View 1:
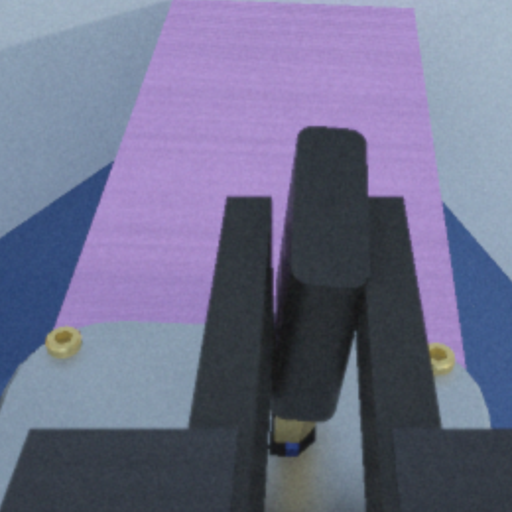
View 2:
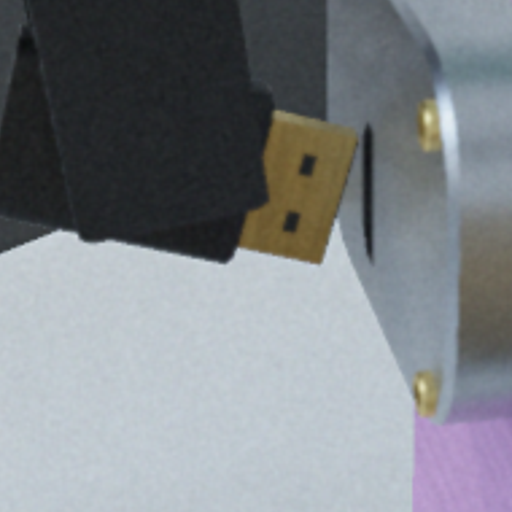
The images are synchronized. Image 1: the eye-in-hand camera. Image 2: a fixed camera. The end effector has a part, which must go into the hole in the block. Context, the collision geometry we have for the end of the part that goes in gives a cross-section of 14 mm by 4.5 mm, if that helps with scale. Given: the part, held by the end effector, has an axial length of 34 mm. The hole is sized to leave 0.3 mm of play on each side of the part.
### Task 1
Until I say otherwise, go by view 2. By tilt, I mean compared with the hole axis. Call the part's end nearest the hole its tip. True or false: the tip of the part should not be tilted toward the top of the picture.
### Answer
False

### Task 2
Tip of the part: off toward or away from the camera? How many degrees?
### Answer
Away, 2°

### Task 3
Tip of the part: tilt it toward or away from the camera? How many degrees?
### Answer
Toward, 2°

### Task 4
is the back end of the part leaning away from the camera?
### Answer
no
